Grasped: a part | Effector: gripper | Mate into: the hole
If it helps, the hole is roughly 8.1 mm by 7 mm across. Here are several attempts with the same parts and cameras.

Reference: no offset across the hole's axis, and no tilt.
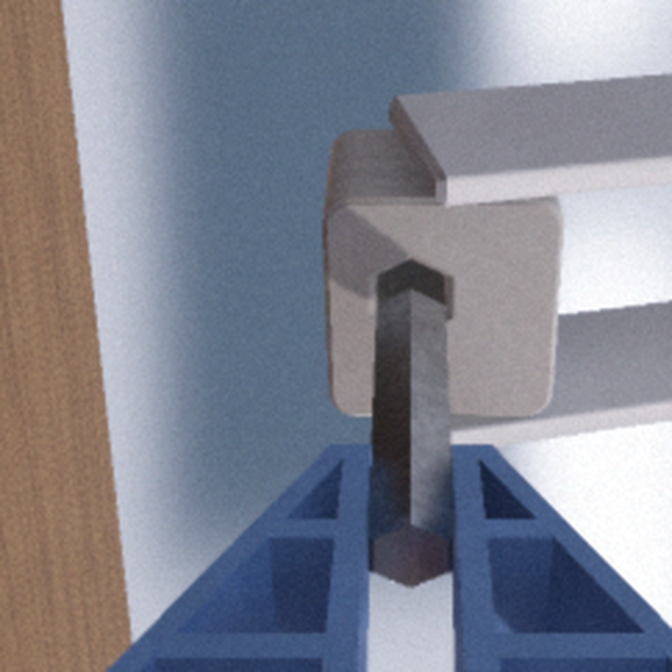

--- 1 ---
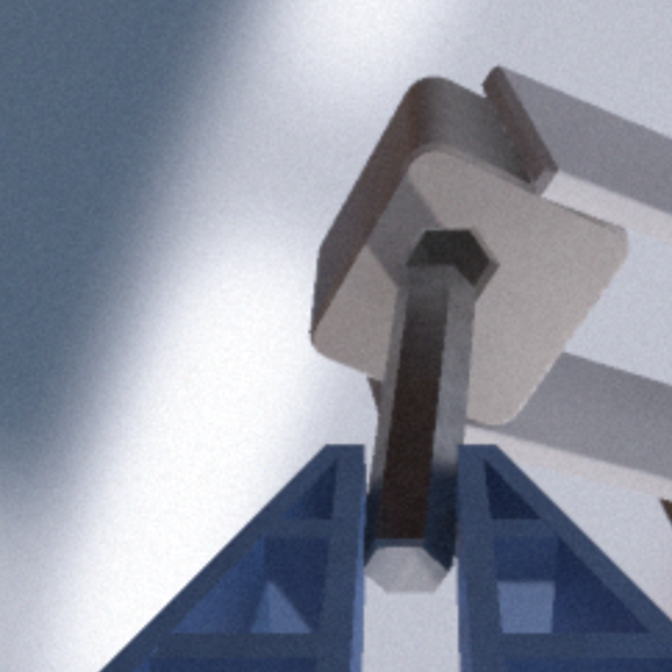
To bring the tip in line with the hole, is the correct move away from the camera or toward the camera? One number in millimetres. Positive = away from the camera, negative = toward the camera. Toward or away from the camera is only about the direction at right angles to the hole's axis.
-2

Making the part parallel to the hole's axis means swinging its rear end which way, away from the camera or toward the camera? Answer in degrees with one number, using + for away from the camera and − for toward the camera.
-9

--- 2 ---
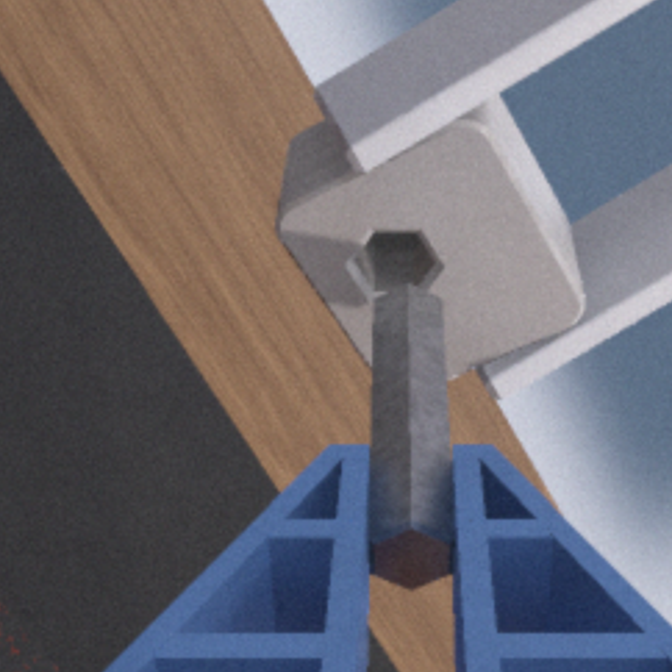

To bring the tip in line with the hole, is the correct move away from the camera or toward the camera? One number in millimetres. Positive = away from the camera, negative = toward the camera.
-2

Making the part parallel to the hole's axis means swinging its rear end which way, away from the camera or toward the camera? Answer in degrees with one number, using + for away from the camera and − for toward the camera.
-1

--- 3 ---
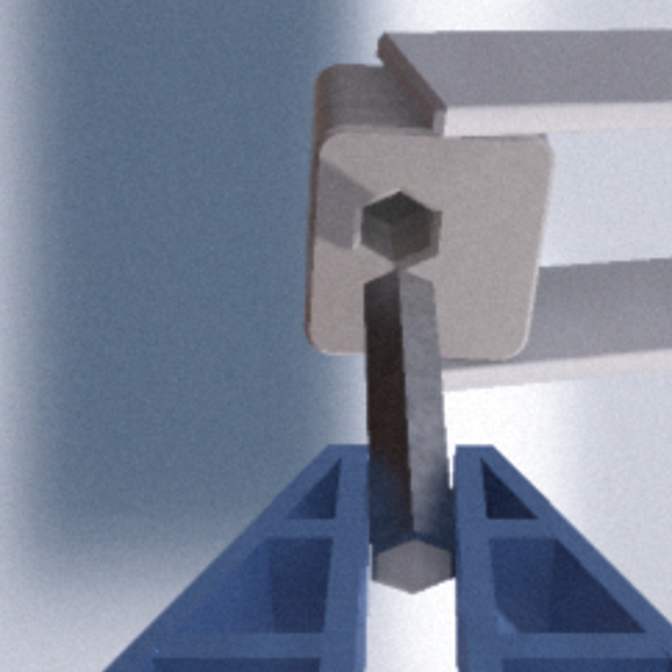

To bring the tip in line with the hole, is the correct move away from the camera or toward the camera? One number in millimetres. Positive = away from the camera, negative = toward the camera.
-3

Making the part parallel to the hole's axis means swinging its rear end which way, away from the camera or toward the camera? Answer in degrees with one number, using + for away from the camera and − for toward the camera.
-7

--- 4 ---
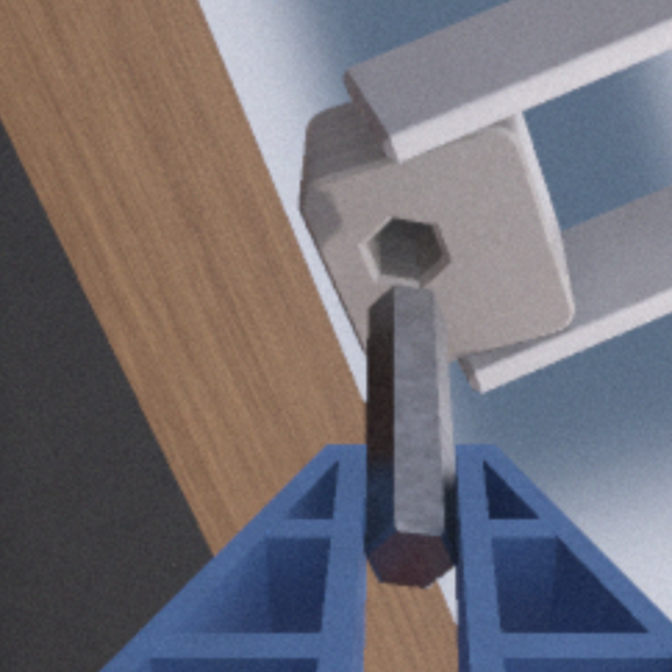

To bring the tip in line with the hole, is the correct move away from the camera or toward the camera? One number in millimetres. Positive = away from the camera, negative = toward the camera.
0

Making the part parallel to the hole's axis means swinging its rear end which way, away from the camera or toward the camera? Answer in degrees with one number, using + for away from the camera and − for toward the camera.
0

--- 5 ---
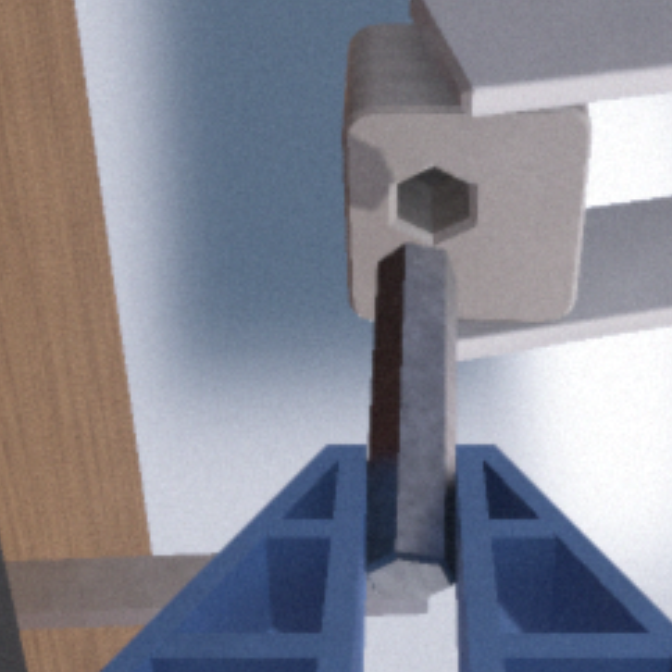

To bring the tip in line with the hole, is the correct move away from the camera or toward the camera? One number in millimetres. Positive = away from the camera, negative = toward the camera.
-2

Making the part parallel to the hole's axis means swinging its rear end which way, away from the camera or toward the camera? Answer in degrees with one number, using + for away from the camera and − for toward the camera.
-9
